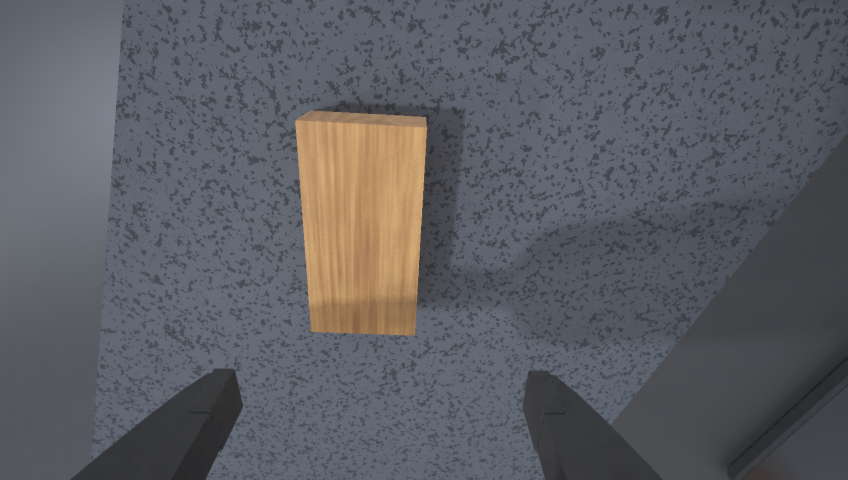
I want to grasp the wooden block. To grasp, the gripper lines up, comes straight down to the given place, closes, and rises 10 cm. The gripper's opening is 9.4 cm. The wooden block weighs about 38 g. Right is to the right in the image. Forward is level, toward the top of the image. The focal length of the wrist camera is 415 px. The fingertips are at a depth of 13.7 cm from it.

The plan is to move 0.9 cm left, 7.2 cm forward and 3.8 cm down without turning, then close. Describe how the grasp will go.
It's held firmly, and lifts cleanly.
